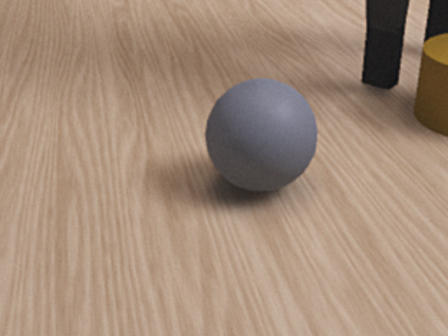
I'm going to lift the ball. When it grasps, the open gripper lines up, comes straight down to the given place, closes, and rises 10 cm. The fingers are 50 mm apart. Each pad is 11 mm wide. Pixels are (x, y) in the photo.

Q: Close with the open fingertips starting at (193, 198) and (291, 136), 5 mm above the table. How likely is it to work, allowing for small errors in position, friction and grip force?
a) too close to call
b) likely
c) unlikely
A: b
